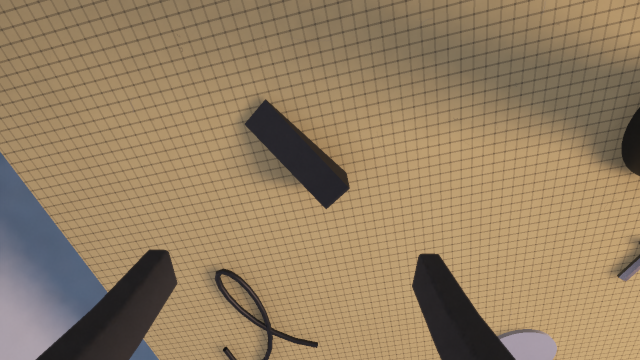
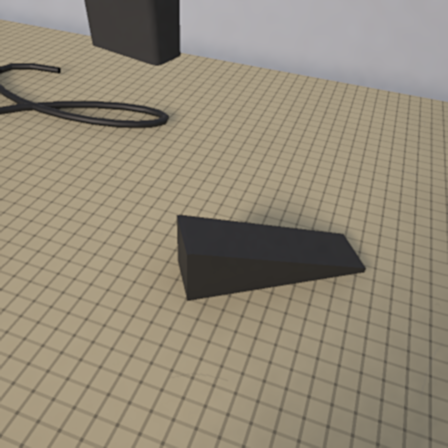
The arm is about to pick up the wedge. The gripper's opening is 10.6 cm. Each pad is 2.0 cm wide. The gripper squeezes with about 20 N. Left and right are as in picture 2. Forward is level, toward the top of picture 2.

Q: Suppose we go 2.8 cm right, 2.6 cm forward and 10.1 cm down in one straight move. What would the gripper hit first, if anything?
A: The wedge
